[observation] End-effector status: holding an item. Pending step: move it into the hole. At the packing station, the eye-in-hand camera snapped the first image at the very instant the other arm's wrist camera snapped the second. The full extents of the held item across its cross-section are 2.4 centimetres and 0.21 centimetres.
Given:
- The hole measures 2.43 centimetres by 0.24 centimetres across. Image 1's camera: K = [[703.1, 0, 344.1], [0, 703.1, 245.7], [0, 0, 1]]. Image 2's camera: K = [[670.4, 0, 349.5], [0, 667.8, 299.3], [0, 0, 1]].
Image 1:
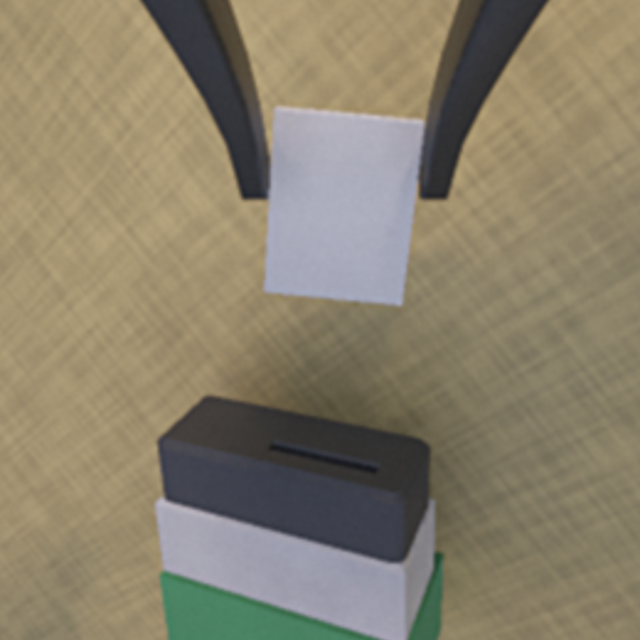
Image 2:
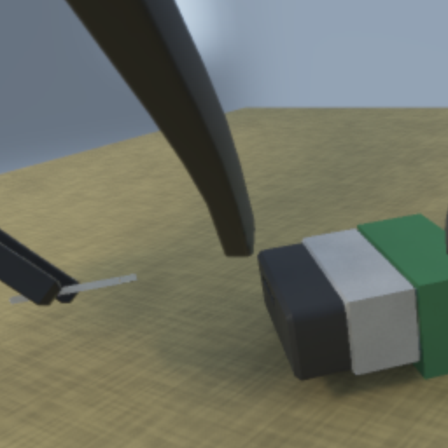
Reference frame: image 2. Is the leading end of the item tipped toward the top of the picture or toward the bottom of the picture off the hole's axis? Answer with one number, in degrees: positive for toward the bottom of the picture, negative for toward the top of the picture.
0
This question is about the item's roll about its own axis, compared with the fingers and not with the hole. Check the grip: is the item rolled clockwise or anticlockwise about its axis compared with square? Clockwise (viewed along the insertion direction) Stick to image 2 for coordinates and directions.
Clockwise
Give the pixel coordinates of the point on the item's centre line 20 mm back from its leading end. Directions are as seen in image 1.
(343, 186)
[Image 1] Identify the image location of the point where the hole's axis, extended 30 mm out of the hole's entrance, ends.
(317, 327)
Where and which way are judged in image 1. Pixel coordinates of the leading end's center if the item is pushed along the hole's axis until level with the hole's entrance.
(339, 492)
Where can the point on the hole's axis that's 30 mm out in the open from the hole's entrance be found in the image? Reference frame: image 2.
(173, 307)
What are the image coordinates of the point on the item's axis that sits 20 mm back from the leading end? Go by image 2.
(64, 290)
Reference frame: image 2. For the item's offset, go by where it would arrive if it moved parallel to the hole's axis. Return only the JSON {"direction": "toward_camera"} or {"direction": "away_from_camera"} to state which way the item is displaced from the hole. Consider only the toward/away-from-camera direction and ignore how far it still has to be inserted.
{"direction": "away_from_camera"}
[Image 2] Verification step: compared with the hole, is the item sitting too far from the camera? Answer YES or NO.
YES
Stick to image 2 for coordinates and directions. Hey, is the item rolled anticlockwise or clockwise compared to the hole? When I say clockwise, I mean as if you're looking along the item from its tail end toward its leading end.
Anticlockwise
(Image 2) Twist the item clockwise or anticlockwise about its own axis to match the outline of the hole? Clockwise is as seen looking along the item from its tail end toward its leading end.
Clockwise
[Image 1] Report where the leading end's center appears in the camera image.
(333, 296)
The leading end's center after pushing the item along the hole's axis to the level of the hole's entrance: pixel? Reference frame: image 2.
(259, 254)
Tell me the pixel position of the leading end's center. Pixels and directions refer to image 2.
(129, 278)
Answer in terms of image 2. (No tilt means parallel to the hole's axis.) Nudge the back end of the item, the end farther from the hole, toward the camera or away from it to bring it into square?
Toward the camera
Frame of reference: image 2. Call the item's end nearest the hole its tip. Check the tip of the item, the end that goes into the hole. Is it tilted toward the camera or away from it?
Toward the camera
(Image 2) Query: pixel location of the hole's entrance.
(267, 288)
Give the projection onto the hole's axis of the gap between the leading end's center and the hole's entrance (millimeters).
41.6
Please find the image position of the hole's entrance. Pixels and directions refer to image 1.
(322, 456)
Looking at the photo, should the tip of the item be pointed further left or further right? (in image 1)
It should be pointed further right.
